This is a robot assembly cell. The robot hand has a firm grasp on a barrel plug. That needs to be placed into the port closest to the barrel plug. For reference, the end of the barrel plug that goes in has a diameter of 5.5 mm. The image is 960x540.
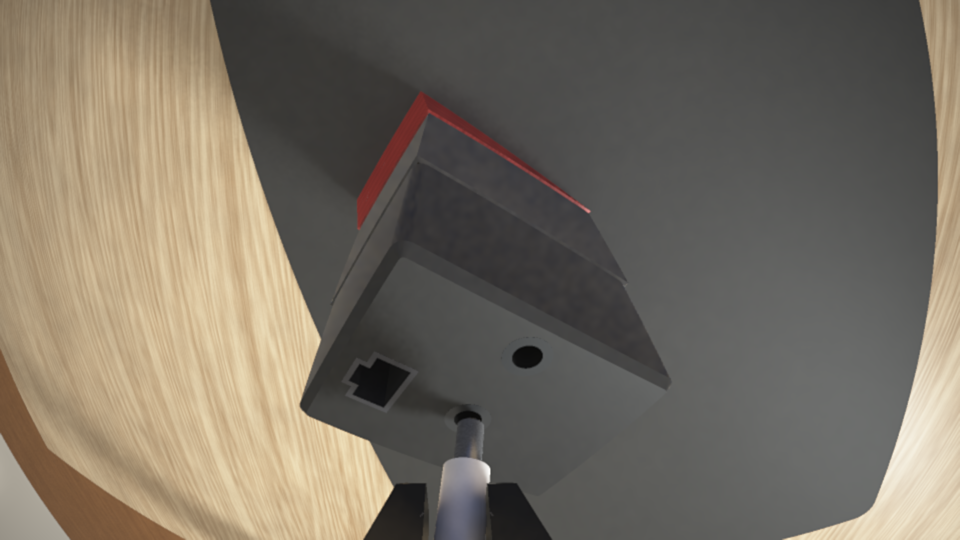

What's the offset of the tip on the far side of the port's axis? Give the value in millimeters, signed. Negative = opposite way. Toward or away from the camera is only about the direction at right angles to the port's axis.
-1.0
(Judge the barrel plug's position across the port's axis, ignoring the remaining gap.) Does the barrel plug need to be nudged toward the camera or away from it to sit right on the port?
Away from it
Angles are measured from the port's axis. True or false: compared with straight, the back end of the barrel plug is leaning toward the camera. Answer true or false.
false
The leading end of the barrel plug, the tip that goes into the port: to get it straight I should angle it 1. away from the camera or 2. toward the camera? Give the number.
1
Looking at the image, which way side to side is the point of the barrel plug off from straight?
Right
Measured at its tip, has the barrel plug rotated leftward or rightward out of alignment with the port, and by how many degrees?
Rightward, 6°
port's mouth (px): (467, 419)
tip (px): (471, 423)
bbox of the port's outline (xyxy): [453, 410, 481, 428]
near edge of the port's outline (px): (467, 410)
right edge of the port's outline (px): (481, 419)
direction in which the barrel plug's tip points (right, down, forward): [0.07, -0.60, 0.80]
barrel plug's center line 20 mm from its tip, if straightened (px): (474, 506)
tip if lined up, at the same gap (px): (468, 426)
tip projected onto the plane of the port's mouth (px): (470, 416)
